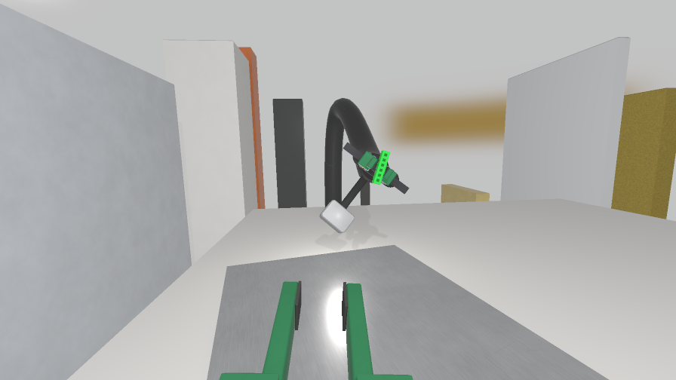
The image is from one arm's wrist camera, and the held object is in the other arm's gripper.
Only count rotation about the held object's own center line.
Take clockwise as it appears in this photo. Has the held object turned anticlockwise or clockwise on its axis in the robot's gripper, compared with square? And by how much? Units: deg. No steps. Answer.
20° anticlockwise
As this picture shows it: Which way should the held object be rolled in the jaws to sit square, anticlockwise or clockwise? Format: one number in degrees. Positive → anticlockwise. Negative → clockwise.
-20
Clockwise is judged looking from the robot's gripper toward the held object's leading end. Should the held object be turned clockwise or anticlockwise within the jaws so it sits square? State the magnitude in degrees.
20° anticlockwise
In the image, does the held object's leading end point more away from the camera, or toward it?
Toward
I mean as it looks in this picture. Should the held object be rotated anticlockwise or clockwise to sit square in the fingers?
Clockwise
